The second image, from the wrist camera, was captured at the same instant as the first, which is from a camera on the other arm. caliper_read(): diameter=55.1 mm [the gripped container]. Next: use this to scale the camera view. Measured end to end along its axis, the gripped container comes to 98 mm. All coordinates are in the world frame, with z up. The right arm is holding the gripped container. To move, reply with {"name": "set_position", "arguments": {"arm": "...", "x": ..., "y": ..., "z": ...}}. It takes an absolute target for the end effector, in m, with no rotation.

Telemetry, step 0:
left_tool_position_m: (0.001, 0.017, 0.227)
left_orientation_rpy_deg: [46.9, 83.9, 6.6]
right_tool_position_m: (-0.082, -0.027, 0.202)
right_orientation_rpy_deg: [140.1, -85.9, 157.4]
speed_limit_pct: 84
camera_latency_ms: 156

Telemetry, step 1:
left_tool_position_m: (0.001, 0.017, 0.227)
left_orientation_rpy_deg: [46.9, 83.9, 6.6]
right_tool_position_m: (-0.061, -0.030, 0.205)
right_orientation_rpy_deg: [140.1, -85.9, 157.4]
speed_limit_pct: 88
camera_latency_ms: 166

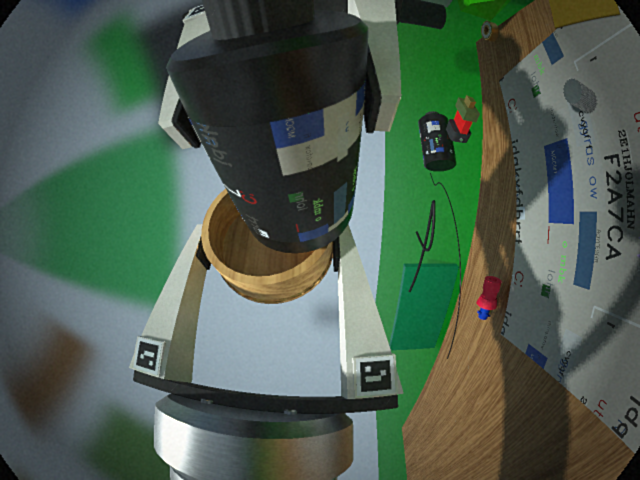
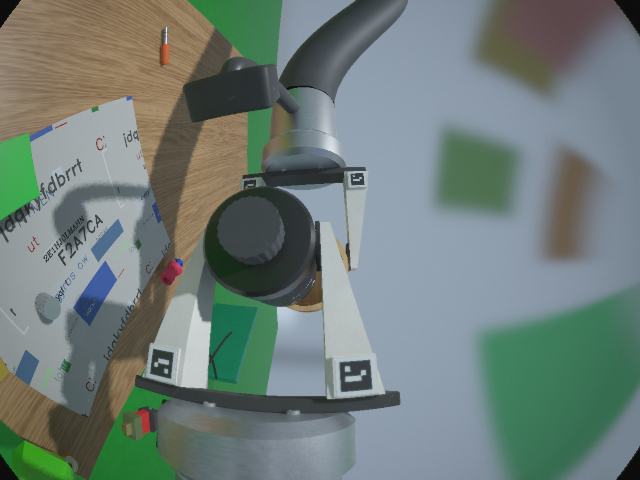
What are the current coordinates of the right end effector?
(-0.061, -0.030, 0.205)

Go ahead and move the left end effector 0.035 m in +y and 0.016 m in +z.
{"name": "set_position", "arguments": {"arm": "left", "x": 0.001, "y": 0.052, "z": 0.243}}

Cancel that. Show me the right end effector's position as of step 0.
(-0.082, -0.027, 0.202)
